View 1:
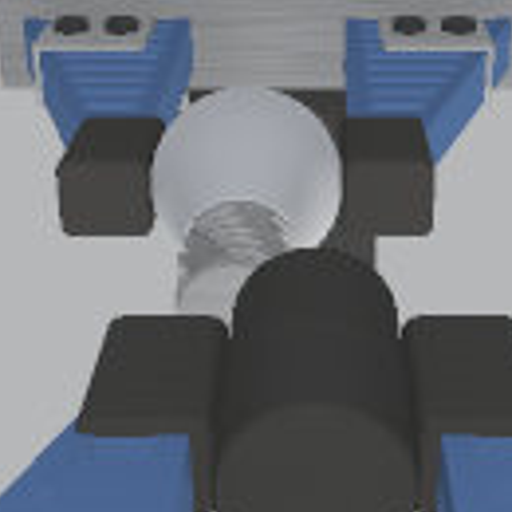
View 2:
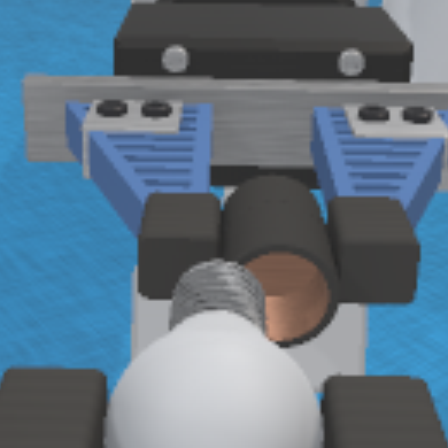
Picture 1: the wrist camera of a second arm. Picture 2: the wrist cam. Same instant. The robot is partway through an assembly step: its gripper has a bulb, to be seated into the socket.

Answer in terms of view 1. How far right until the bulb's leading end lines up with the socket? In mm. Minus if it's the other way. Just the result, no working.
7.7
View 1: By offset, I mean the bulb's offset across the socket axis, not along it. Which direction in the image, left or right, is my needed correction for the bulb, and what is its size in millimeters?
Right, 7.7 mm
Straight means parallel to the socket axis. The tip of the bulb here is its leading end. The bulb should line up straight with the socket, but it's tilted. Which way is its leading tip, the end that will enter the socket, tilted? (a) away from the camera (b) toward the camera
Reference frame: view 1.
a
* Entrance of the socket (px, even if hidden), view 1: (315, 317)
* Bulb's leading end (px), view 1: (234, 314)
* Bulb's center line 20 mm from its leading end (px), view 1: (244, 207)
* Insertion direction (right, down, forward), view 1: [0.00, 0.37, -0.93]
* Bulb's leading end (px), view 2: (218, 298)
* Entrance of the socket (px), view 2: (279, 297)
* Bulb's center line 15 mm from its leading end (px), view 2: (216, 370)
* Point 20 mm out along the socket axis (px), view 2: (288, 385)
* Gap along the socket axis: 0.6 mm
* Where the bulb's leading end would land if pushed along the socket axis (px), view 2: (218, 296)
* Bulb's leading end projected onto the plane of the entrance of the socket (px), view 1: (234, 317)
